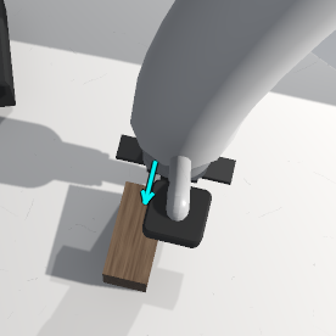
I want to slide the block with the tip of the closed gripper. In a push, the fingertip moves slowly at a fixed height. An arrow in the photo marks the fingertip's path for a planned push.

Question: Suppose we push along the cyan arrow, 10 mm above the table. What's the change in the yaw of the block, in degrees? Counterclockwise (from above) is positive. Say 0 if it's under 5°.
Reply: 0
